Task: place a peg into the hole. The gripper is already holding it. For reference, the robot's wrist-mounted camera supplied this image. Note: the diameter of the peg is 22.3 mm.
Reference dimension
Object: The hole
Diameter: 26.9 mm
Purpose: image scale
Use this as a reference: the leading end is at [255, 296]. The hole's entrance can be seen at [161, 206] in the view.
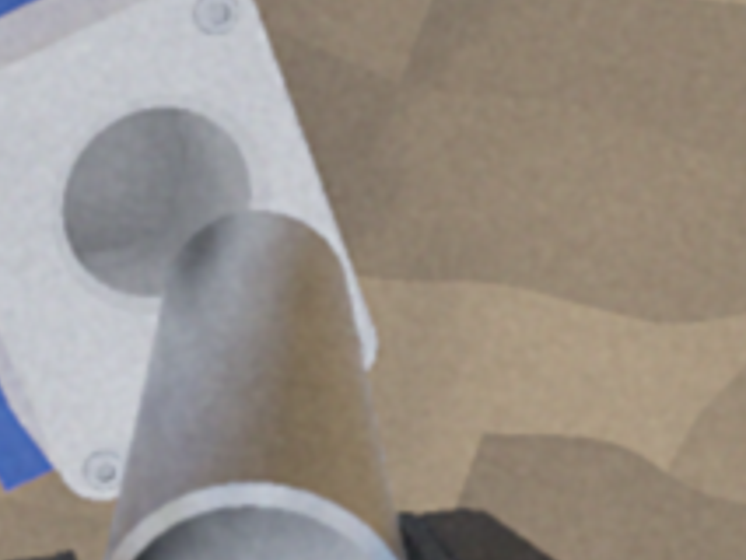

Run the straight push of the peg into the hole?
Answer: Not yet. Swing the peg's rear end 20° right, pivoting on its leading end. Move the peg 4.3 mm left and 6.2 mm up in the image. Then guide it straight in.
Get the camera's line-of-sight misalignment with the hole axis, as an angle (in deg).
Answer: 21°
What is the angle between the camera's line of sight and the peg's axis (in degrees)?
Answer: 13°
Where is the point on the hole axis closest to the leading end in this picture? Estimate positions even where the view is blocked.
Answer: [226, 248]
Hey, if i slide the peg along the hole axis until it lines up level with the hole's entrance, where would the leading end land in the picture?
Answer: [188, 249]
